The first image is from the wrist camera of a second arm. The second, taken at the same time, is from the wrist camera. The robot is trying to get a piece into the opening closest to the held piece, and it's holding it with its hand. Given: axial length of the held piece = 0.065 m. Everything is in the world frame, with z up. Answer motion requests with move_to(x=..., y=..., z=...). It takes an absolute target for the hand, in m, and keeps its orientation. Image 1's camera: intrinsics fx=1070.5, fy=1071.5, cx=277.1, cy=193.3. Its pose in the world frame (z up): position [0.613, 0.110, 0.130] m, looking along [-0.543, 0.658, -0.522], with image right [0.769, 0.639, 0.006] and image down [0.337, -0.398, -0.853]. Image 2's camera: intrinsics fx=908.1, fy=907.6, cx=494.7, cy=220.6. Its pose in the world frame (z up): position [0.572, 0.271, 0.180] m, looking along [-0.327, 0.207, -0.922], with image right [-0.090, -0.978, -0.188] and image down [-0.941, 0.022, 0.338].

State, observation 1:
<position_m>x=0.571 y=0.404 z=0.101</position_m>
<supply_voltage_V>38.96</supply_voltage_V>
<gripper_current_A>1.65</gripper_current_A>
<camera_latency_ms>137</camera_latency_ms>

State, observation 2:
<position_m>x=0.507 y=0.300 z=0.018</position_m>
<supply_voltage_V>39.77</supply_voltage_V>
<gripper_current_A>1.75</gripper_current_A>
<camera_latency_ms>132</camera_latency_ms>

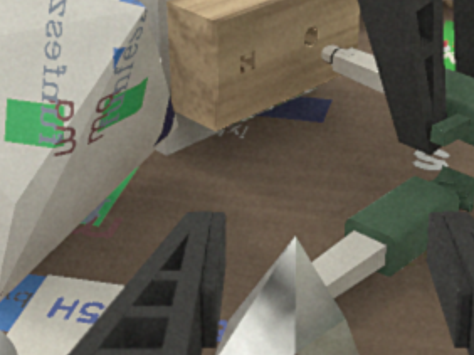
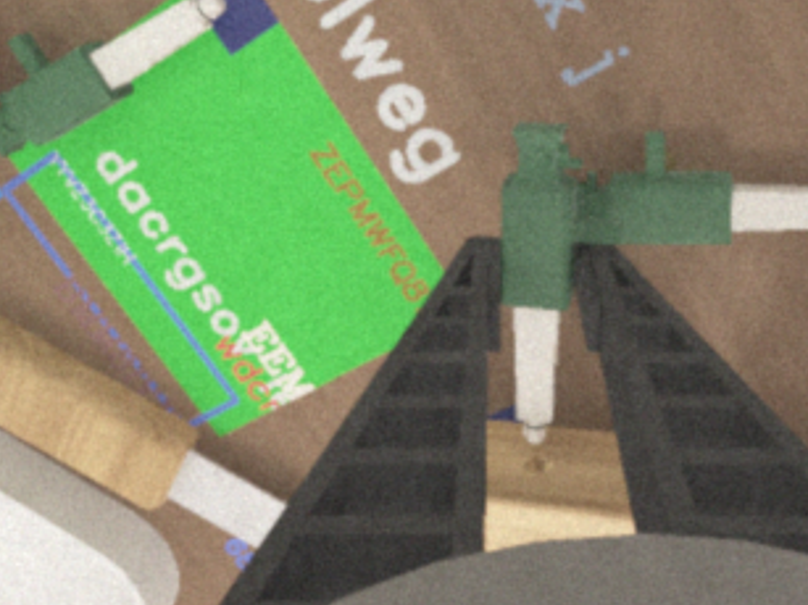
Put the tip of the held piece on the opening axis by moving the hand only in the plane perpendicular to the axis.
move_to(x=0.507, y=0.299, z=0.021)
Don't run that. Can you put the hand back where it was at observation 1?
move_to(x=0.571, y=0.404, z=0.101)
